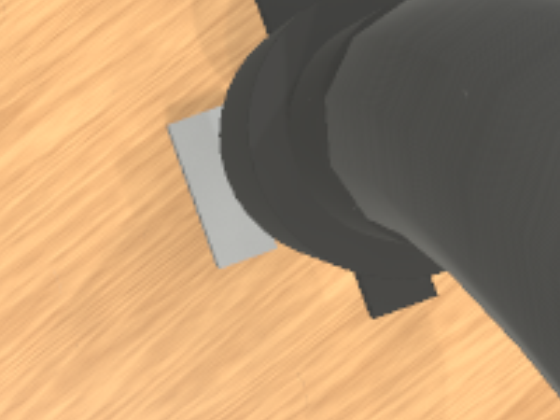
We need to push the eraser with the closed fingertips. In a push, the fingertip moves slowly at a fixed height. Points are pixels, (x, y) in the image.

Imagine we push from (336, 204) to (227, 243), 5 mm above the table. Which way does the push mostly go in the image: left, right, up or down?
left

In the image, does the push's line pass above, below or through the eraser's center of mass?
Below it

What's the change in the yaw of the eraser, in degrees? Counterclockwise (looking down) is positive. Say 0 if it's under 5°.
-37
